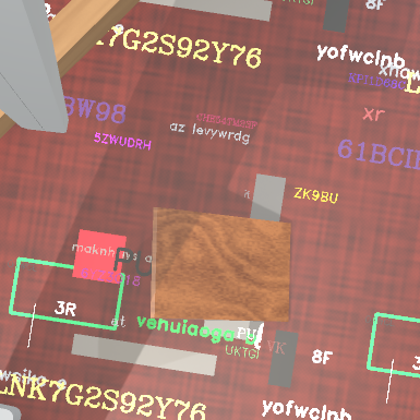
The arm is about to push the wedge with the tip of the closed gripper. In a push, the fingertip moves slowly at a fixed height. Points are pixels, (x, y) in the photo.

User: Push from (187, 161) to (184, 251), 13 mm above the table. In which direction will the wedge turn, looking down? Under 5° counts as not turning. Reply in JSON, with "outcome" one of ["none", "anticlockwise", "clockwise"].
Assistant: {"outcome": "anticlockwise"}
